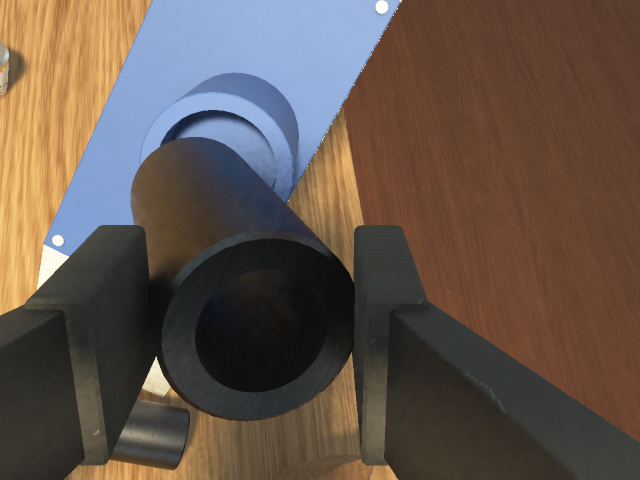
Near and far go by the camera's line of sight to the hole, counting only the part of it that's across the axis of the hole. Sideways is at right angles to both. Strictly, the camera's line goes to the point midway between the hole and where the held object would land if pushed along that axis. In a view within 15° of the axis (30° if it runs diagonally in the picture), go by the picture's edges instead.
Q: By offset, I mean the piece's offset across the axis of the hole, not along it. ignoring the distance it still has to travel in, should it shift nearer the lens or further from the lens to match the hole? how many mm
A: further from the lens, 1 mm

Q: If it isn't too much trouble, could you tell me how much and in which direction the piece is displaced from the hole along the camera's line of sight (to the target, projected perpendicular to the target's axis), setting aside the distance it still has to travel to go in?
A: 1 mm toward the camera

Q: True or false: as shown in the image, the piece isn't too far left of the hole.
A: False

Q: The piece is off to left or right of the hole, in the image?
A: Left

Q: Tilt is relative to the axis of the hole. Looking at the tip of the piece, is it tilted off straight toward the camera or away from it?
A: Away

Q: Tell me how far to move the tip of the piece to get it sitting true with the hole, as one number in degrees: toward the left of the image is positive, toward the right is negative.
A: -14°
